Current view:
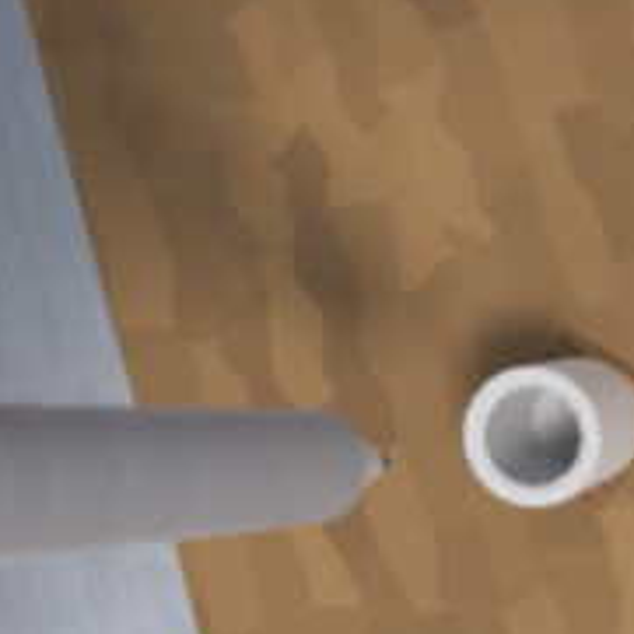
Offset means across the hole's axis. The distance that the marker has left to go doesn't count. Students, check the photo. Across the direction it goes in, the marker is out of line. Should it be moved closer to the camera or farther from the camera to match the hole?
Closer
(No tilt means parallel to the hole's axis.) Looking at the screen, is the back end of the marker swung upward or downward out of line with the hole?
upward
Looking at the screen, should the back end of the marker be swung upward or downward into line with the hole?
downward
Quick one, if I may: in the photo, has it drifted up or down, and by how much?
Up, 3.1 mm
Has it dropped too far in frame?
No
